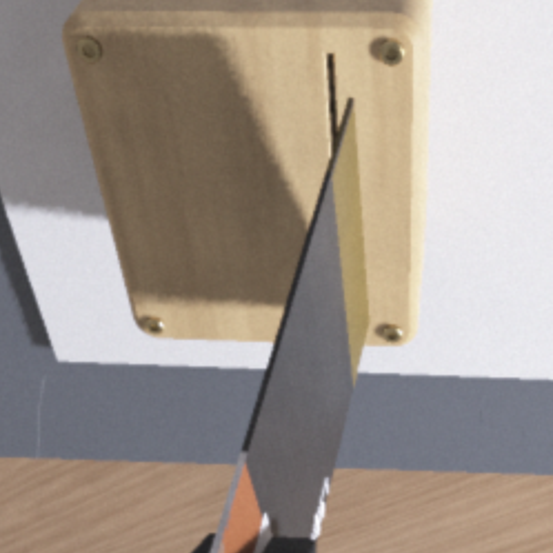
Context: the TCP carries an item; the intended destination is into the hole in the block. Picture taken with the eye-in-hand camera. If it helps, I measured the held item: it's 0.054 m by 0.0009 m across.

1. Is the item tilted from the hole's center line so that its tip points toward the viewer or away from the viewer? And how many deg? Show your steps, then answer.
Tip at (360, 223)
50 mm back along its center line: (301, 447)
If it were straight, that would be at (331, 407)
The difference has a component of 51.4 px away from the viewer
At about 4.64 px/mm, that's 51.4 / 4.64 = 11.1 mm
Its rear end leans asin(11.1 / 50) = 13° that way, so its tip points toward the viewer
Final answer: toward, 13°
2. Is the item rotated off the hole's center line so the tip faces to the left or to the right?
right
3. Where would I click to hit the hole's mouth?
(336, 199)
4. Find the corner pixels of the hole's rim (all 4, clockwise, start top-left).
(325, 60), (333, 60), (345, 311), (339, 310)
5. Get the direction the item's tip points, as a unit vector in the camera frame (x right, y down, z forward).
[0.19, -0.85, 0.49]
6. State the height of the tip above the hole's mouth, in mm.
8.5 mm
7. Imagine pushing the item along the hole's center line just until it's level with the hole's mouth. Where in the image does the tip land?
(364, 199)
